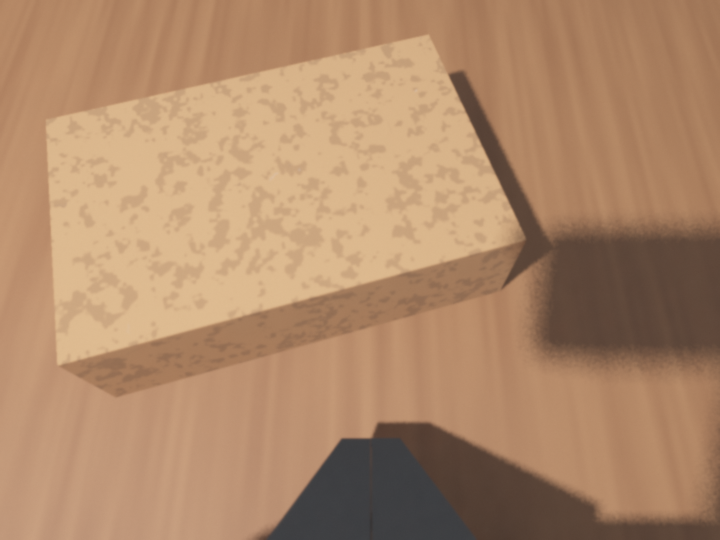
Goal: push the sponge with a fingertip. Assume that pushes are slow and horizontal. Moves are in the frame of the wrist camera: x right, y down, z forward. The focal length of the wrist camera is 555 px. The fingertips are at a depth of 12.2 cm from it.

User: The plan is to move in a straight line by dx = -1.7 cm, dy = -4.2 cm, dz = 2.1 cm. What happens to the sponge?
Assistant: It slides along with almost no turn.
